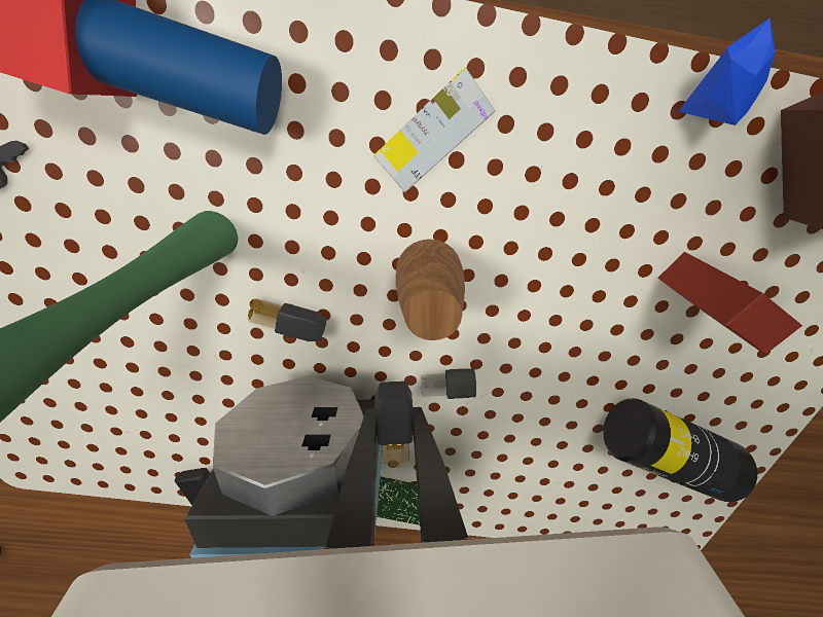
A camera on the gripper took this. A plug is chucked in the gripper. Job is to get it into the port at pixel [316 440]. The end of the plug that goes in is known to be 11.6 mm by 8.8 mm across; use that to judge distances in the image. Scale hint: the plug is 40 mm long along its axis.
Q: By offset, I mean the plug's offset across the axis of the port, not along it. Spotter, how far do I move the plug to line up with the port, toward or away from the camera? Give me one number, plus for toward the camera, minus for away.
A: -19.2 mm
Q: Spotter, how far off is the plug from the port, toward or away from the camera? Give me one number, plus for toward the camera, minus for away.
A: +19.2 mm
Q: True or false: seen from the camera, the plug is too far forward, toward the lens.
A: True
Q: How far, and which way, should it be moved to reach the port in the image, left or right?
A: 34.2 mm left
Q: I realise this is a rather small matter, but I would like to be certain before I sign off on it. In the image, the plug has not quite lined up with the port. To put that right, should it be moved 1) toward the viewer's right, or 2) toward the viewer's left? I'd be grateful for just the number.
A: 2
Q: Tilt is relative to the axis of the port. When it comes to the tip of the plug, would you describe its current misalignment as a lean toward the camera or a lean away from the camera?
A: Away
